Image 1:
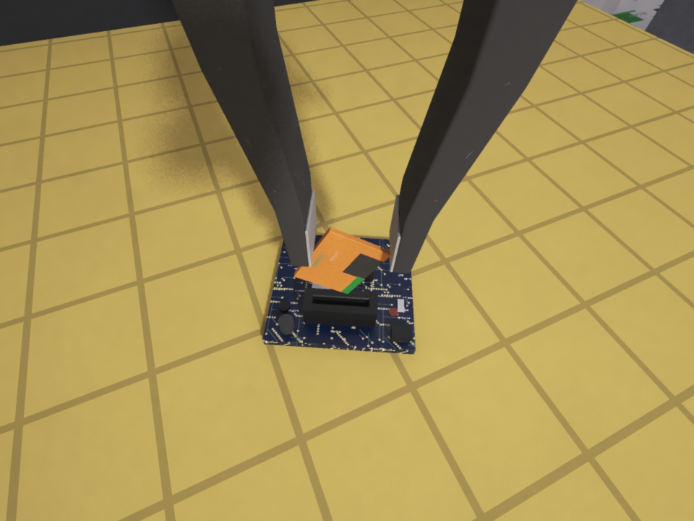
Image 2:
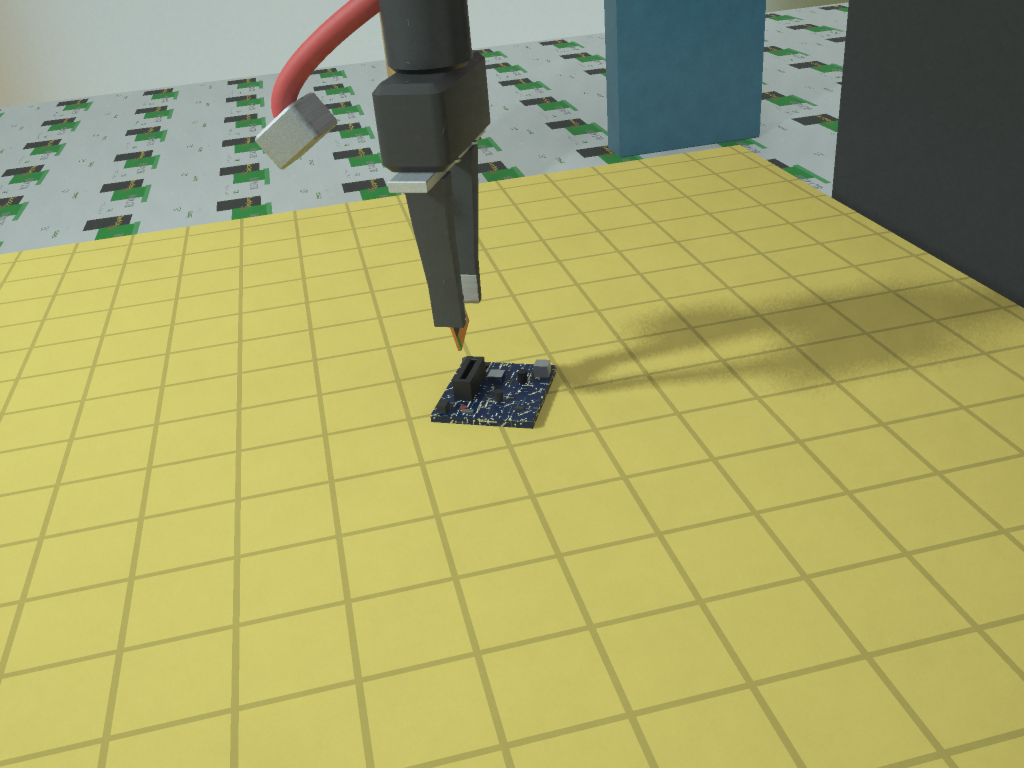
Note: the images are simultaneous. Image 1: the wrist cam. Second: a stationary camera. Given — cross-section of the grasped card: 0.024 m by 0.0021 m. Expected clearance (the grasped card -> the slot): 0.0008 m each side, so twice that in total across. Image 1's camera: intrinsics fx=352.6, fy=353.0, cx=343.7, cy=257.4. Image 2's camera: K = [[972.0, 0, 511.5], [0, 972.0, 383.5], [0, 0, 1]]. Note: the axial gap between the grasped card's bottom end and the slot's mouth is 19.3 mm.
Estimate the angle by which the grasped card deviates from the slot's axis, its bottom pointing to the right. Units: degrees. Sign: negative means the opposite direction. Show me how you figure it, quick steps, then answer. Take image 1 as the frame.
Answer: Bottom at [321, 283]
30 mm back along its center line: [358, 244]
If it were straight, that would be at [318, 236]
The difference has a component of 39.9 px to the right
At about 2.94 px/mm, that's 39.9 / 2.94 = 13.6 mm
Its upper end leans asin(13.6 / 30) = 27° that way, so its bottom points to the left
Final answer: -27
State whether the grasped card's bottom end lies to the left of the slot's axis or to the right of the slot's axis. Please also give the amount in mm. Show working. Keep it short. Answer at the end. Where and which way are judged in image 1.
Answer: Bottom at [321, 283], slot at [340, 300]
Gap along the axis ≈ 19.3 mm
Pushed straight in, it lands at [322, 306]
Its miss has a component of 17.6 px to the left
Scale that way ≈ 2.21 px/mm
Offset = 17.6 / 2.21 = 8.0 mm
Final answer: 8.0 mm left
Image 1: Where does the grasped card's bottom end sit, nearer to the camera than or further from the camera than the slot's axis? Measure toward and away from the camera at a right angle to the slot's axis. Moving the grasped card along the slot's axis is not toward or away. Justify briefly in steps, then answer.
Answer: Image 1: bottom at [321, 283], slot at [340, 300]
Image 2: bottom at [463, 335], slot at [468, 368]
Let g be the gap along the axis, d the offset away from image 1's camera, and s the offset to the right in image 1
s ≈ -8.0 mm
In image 1 it looks 6.8 mm out along the axis: 0.48 g + 0.88 d + 0.04 s = 6.8
In image 2 it looks 21.0 mm out along the axis: 0.88 g - 0.11 d - 0.46 s = 21.0
Solving: g = 19.4 mm, d = -2.5 mm
Final answer: Nearer
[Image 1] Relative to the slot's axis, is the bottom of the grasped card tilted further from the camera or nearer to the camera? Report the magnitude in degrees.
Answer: 2° further
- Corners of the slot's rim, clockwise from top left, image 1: [313, 295], [368, 299], [368, 306], [312, 302]
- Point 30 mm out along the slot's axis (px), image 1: [341, 263]
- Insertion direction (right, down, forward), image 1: [-0.02, 0.58, 0.81]
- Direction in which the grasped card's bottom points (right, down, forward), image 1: [-0.47, 0.50, 0.73]
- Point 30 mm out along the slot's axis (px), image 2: [463, 326]
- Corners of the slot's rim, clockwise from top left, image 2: [471, 359], [476, 359], [465, 378], [460, 378]
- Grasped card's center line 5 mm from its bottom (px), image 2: [462, 331]
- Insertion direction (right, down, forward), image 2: [0.08, 0.87, 0.49]
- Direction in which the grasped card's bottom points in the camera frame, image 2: [0.17, 0.55, 0.82]
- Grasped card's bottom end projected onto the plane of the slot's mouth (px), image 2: [466, 362]
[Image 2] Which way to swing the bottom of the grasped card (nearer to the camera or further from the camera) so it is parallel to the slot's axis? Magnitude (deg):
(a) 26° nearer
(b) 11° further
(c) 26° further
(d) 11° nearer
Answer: a
